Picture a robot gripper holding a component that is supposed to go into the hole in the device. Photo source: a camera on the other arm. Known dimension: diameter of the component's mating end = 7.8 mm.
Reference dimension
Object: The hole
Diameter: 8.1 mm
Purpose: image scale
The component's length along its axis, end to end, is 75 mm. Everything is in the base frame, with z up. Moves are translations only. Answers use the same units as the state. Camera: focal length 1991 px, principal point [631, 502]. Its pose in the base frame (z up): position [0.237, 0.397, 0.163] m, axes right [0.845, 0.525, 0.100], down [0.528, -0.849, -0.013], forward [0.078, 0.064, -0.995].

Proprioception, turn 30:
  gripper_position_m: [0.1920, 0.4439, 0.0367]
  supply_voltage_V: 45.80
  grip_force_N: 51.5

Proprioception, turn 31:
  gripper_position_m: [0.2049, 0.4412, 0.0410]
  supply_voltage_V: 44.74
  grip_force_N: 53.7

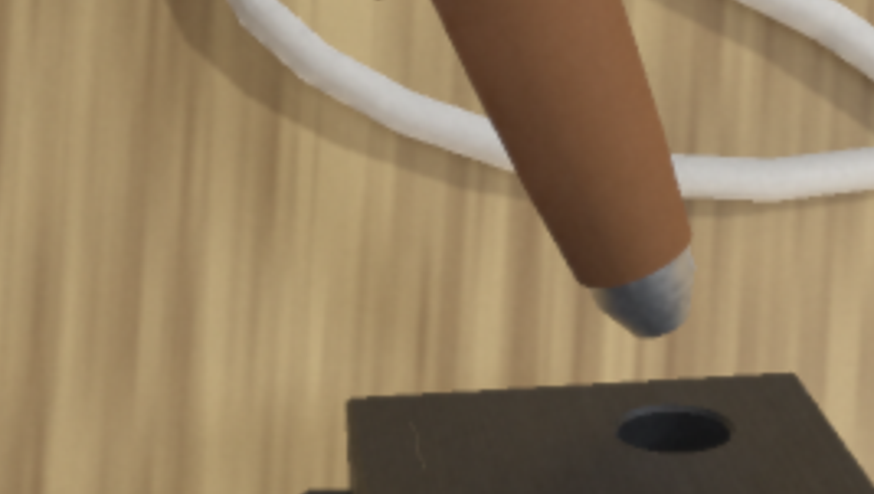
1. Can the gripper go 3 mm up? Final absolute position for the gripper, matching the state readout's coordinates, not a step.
[0.2049, 0.4412, 0.0440]
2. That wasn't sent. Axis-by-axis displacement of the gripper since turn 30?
[0.0129, -0.0027, 0.0043]
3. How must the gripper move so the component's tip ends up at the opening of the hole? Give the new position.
[0.2095, 0.4347, 0.0450]
